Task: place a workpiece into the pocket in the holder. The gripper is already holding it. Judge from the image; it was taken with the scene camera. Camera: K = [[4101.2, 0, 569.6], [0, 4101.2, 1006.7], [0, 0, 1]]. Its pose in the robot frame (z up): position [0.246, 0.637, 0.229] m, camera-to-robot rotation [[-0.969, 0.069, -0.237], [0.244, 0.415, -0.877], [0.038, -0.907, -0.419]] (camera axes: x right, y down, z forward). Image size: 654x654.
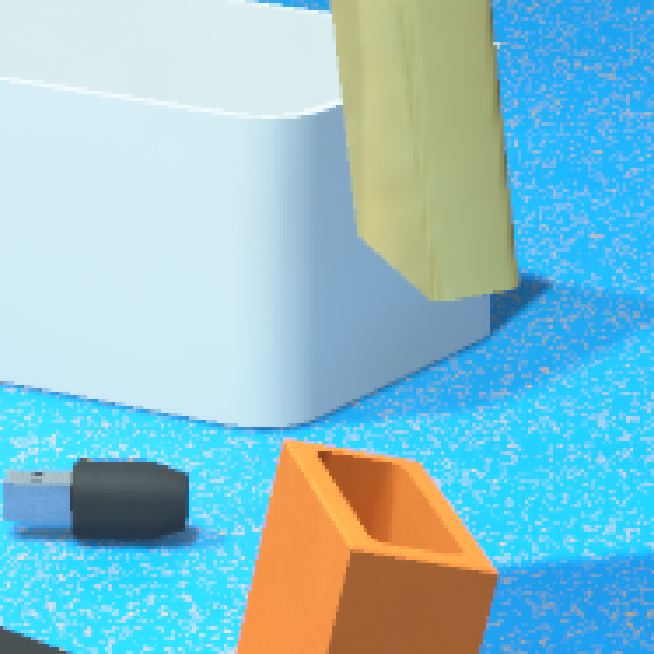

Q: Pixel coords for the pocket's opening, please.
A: [388, 501]

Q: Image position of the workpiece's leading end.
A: [436, 259]

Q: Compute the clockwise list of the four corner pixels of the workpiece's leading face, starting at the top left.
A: [353, 232], [438, 217], [523, 287], [433, 303]

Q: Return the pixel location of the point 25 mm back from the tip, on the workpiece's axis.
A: [413, 48]

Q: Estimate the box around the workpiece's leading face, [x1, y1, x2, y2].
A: [353, 217, 523, 303]

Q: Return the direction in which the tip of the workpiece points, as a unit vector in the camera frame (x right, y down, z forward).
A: [0.09, 0.90, 0.44]

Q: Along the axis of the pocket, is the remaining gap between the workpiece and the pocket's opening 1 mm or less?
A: No

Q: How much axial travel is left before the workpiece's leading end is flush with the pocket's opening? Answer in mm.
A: 29 mm

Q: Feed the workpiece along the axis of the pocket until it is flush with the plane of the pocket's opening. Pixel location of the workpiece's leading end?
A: [381, 492]

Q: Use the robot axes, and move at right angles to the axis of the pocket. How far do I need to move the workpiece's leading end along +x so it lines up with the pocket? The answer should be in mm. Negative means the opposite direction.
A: 0

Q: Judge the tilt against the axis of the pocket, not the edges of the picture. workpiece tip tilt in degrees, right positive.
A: 19

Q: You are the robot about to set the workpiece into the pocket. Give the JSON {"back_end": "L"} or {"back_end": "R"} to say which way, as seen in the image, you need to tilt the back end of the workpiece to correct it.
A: {"back_end": "R"}

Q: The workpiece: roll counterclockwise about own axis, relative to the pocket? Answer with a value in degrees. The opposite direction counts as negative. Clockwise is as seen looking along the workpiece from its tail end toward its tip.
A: 3

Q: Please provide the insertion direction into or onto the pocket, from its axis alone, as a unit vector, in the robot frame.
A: [0.21, 0.00, -0.98]

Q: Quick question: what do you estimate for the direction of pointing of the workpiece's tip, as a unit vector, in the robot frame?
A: [-0.13, 0.01, -0.99]

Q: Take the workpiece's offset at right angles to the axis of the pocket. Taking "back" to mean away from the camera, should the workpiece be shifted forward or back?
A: forward

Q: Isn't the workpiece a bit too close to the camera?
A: No

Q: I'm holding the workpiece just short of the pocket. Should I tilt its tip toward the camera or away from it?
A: Toward the camera.

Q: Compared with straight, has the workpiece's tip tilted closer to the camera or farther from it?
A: Farther from the camera.
